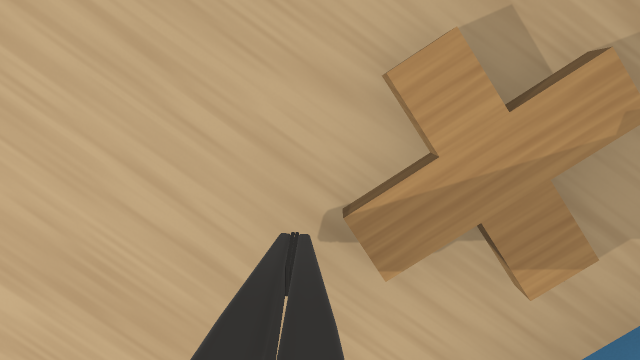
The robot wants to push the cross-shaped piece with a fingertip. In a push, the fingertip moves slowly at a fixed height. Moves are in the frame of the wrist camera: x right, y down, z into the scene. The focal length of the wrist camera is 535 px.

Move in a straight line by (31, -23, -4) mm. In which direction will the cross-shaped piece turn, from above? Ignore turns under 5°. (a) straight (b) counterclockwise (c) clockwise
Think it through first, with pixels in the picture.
The push goes from (294, 245) to (390, 175).
In the picture, it goes mostly right.
The center of mass is at (487, 165).
The push's line passes above the center of mass.
Pushing right, above the center of mass, turns it clockwise.
Answer: c
